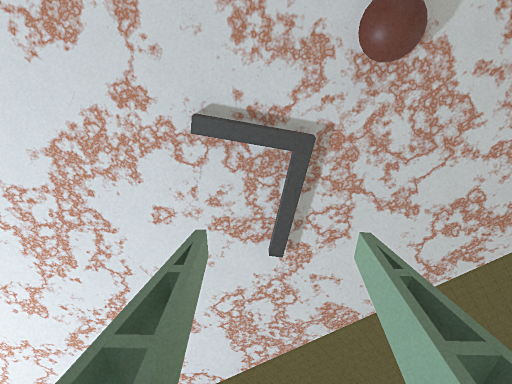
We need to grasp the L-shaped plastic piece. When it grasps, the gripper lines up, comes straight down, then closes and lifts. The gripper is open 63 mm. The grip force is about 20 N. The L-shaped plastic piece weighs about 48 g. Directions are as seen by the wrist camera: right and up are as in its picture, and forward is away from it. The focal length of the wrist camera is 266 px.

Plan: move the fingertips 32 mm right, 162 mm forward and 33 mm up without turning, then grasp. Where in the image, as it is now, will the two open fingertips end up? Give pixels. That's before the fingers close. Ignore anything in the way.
(266, 181) and (327, 182)

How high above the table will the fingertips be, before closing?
8 mm

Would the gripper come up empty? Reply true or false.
false

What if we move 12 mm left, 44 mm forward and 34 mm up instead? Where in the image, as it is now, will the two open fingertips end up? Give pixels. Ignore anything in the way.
(200, 171) and (307, 173)

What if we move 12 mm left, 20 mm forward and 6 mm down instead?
(190, 248) and (316, 250)
